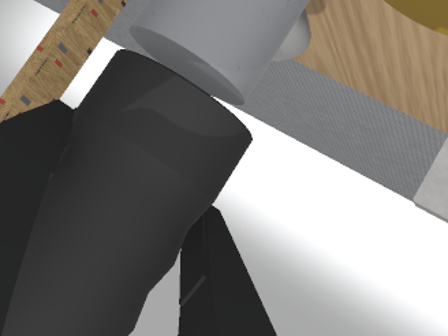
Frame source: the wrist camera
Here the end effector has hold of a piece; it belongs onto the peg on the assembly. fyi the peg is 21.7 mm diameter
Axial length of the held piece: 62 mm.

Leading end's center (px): (184, 95)
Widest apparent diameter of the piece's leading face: 162 px
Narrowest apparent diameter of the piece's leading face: 28 px
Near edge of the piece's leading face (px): (193, 83)
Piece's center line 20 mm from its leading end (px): (115, 199)
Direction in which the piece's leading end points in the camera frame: [0.54, -0.80, 0.25]
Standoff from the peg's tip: 3.0 mm
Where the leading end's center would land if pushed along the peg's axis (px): (194, 80)
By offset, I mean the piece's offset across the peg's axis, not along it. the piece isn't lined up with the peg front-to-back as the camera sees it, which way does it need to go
forward, toward the camera
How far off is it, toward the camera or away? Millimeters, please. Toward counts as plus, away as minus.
-6.0 mm
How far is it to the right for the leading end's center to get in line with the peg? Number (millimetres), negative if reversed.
-2.3
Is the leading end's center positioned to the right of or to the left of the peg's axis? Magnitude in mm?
Right, 2.3 mm
